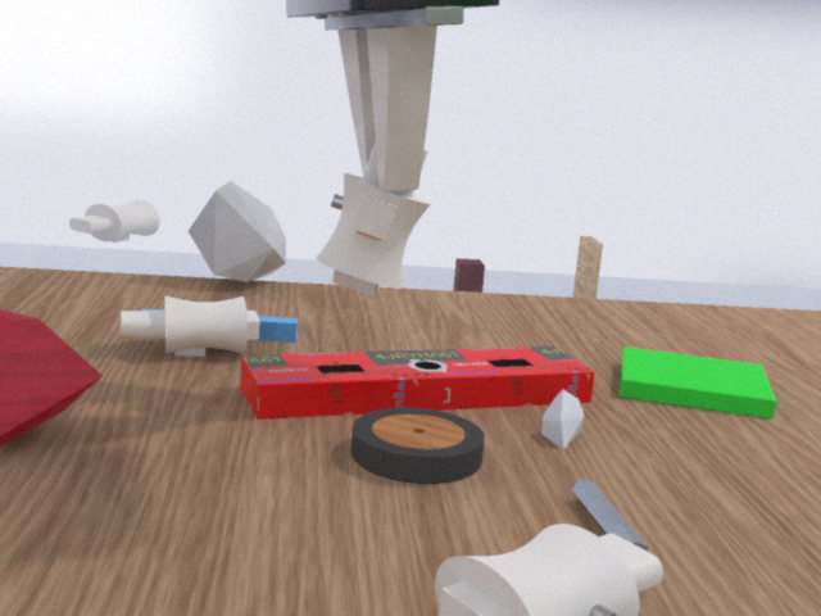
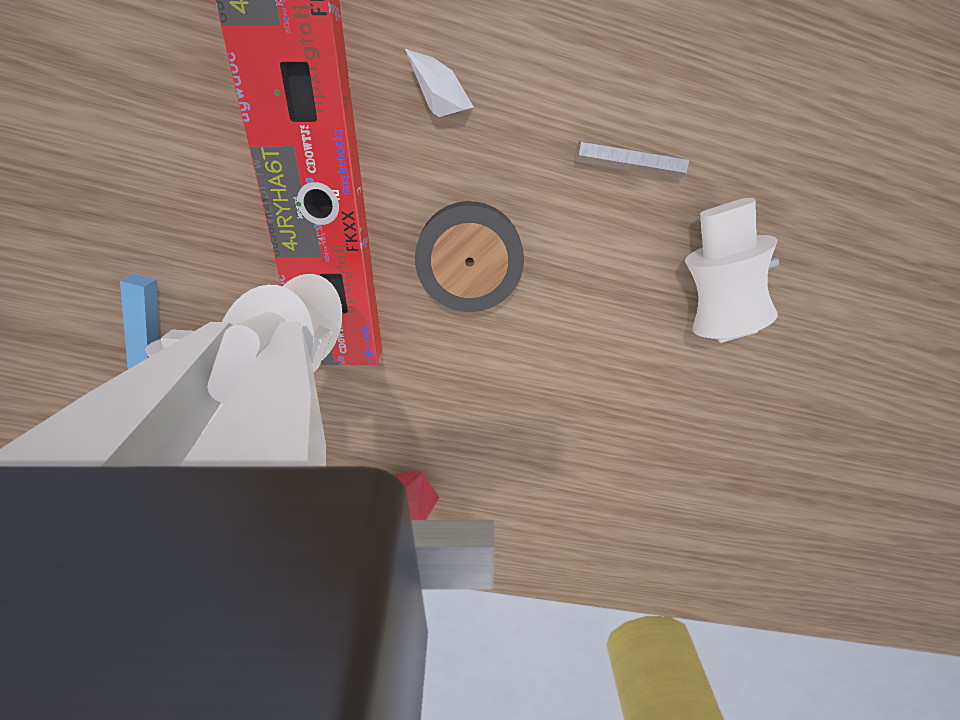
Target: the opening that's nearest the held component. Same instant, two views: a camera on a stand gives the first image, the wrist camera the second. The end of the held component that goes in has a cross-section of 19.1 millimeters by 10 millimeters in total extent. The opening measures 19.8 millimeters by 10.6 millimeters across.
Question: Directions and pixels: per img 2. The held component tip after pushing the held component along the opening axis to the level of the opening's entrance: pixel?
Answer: [332, 286]

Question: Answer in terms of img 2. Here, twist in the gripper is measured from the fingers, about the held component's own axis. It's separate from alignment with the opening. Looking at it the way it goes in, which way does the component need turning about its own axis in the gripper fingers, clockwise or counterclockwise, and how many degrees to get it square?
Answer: 25° counterclockwise

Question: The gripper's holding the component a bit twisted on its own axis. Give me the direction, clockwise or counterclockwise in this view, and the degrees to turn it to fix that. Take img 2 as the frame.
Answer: Counterclockwise, 25°

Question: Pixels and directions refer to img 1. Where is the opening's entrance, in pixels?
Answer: [340, 368]

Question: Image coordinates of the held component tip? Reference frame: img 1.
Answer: [353, 287]

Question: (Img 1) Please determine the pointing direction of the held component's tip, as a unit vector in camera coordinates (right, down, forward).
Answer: [-0.33, 0.93, 0.19]

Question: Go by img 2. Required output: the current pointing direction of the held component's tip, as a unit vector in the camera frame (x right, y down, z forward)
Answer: [-0.06, -0.26, 0.96]

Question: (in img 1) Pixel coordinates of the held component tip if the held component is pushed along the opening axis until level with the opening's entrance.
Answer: [348, 368]

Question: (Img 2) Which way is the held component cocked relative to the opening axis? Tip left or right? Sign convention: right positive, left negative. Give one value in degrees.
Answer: -2

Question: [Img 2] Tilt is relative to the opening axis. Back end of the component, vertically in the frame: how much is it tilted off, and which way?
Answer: 15°, up

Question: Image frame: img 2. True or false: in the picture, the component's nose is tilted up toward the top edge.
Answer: False

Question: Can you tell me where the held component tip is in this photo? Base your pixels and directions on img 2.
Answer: [309, 320]

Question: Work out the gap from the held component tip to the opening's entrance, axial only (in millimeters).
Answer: 36.0 mm

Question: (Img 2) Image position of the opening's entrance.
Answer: [333, 294]

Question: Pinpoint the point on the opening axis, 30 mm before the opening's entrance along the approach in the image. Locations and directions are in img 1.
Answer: [344, 301]

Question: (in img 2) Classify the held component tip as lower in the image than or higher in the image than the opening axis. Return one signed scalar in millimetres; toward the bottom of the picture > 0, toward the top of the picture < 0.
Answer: -3.5

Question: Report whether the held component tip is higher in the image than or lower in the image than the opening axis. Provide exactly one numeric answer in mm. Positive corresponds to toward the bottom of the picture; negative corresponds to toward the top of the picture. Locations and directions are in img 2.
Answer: -3.5

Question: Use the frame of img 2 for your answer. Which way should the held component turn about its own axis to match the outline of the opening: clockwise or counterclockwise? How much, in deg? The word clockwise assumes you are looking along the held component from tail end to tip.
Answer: counterclockwise, 25 degrees

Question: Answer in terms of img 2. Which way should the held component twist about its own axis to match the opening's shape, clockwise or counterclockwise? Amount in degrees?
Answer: counterclockwise, 25 degrees

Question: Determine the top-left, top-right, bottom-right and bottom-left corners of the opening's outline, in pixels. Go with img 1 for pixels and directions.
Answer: [315, 365], [358, 364], [366, 371], [321, 373]

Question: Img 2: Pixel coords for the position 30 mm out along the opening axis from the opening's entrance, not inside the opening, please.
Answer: [314, 321]

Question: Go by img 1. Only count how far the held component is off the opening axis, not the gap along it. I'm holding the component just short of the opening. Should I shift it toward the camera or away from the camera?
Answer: I should shift it toward the camera.
